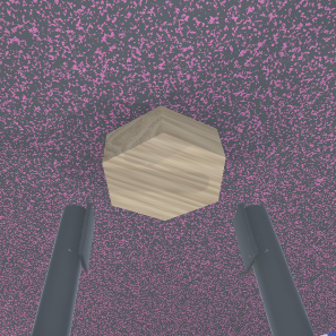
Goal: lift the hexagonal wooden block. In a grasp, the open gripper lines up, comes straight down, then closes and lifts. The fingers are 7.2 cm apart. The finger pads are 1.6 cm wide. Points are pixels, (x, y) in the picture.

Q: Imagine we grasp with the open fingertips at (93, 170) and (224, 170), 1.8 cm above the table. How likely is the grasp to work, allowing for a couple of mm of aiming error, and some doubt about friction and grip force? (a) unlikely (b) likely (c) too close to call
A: b
